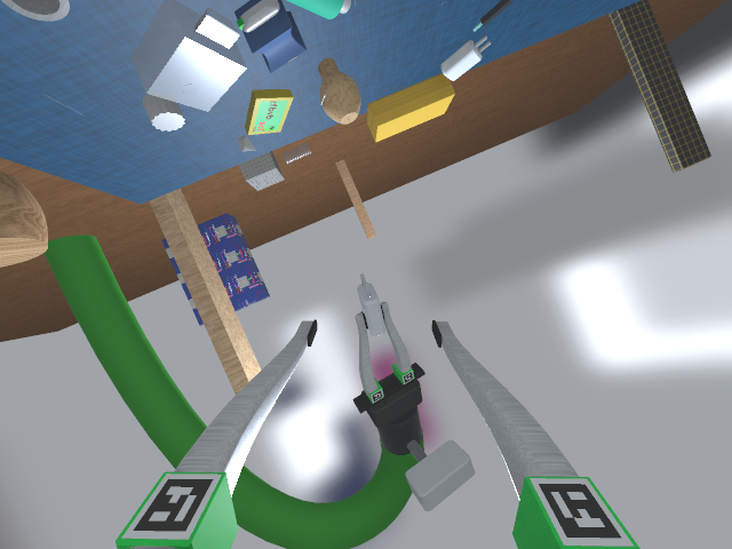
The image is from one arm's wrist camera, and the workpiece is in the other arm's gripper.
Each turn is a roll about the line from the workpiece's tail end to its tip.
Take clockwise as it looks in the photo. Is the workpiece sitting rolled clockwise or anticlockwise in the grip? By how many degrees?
Clockwise, 14°

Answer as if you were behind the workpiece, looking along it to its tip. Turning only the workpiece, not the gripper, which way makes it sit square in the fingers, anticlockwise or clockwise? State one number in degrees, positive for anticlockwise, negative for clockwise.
-14
